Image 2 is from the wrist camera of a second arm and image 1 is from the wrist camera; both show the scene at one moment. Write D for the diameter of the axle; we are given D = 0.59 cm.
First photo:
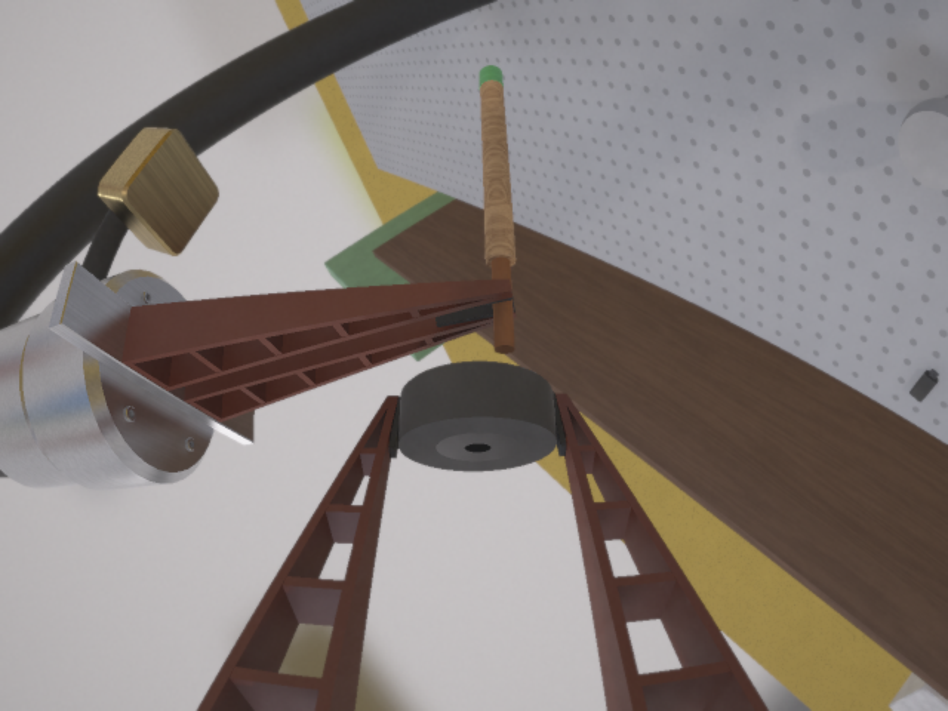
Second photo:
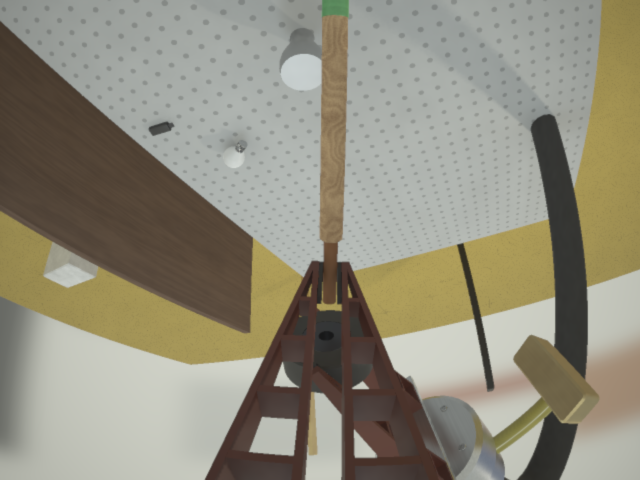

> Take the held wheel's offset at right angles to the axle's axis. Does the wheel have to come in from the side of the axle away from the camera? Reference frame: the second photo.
No
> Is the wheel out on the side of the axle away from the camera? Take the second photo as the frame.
No
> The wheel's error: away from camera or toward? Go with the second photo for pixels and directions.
Toward the camera.
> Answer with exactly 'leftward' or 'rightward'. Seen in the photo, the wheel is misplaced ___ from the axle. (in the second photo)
leftward
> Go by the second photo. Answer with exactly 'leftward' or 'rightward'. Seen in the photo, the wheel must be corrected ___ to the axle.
rightward
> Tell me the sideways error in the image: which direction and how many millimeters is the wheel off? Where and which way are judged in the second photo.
Left, 1 mm
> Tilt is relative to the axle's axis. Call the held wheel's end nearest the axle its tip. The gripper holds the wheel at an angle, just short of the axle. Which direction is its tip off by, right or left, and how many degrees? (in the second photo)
Left, 5 degrees
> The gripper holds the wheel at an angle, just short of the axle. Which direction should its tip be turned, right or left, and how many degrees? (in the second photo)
Right, 5 degrees
